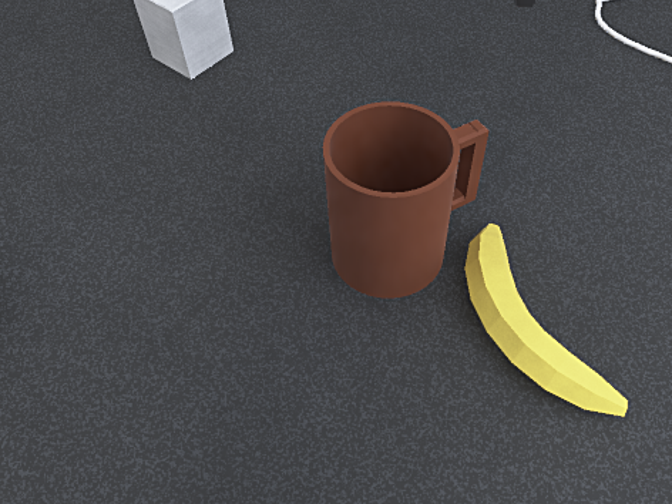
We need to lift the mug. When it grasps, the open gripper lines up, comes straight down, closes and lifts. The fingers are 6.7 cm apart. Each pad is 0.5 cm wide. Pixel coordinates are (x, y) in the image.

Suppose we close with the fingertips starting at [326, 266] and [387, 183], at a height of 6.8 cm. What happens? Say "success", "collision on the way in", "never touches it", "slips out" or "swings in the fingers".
success
